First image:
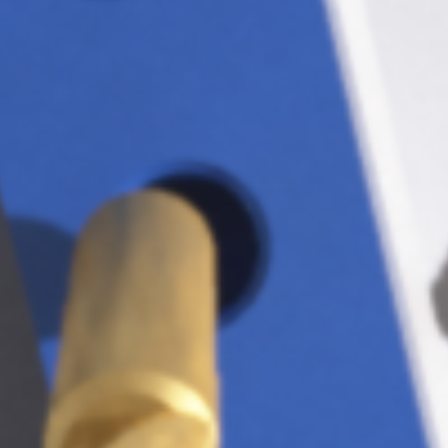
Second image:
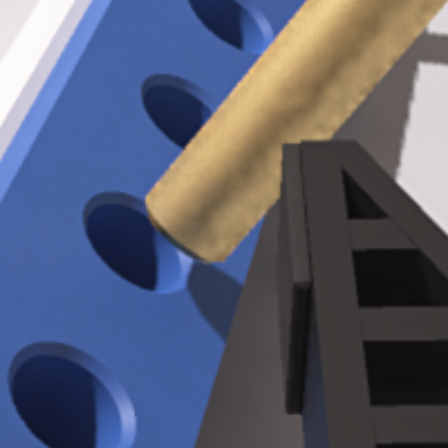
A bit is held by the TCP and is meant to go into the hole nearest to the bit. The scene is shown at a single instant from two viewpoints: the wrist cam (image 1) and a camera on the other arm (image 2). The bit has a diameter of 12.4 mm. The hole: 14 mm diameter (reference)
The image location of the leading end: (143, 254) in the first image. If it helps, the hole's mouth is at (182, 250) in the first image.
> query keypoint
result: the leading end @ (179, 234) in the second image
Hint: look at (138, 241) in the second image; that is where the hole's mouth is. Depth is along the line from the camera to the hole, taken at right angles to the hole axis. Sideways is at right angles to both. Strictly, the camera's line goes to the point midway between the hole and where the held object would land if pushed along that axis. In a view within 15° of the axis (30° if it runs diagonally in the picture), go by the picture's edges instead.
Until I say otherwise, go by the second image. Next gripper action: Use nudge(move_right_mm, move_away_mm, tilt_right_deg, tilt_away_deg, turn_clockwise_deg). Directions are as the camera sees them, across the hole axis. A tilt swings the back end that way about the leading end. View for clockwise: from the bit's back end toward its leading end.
nudge(-3.4, -0.2, 1, -17, 0)
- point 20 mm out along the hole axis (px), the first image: (175, 250)
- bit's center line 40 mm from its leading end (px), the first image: (133, 416)
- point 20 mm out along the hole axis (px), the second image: (228, 135)
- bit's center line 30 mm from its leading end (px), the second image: (338, 46)
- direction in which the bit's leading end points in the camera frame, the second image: [-0.58, 0.73, 0.36]
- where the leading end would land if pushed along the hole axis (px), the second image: (159, 258)
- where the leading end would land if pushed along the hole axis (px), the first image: (146, 254)
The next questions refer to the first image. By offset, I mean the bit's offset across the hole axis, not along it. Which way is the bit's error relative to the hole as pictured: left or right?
Left
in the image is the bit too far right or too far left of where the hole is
too far left
